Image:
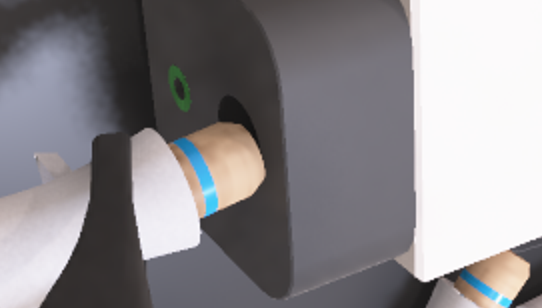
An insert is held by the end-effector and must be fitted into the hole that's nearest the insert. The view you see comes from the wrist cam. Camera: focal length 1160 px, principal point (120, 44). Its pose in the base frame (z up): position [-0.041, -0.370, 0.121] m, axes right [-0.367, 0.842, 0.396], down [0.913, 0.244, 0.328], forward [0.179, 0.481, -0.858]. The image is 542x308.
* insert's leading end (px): (248, 152)
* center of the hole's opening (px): (239, 137)
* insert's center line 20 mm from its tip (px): (133, 203)
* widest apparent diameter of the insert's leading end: 63 px
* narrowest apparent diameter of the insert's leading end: 21 px
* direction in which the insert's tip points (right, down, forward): [0.89, -0.35, 0.28]
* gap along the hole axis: 1.5 mm
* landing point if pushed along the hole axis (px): (256, 150)
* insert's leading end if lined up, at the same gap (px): (230, 139)
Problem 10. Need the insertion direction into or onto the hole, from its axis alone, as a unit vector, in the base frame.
[-0.51, 0.86, 0.00]
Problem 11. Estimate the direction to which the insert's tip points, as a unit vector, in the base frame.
[-0.60, 0.80, 0.00]
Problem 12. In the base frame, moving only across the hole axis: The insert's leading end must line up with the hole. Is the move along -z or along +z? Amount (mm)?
5.7 mm -z
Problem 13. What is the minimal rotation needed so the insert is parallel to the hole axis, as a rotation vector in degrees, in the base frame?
[0, 0, -6]
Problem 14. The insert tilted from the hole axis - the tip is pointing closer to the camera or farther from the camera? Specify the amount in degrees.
3° closer
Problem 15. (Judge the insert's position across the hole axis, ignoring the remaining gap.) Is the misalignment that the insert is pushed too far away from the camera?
No
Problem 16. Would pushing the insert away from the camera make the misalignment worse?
No
